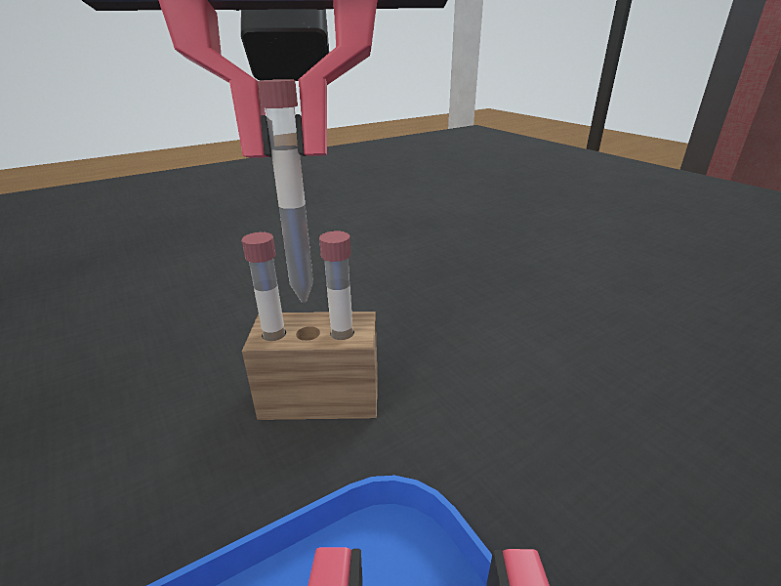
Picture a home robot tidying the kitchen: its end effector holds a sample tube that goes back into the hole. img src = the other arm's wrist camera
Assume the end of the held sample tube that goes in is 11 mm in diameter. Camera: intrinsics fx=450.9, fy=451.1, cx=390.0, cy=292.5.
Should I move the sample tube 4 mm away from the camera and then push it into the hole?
Not yet. Swing the sample tube's rear end 2° toward the camera, pivoting on its bottom. Then make that move, and slide it straight in.
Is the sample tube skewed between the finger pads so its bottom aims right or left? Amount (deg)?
0°
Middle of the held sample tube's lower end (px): (303, 301)
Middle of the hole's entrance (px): (308, 333)
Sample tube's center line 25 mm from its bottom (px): (297, 252)
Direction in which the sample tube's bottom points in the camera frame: [0.02, 0.88, 0.47]
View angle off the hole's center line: 55°
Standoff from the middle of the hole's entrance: 22 mm
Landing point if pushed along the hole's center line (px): (308, 338)
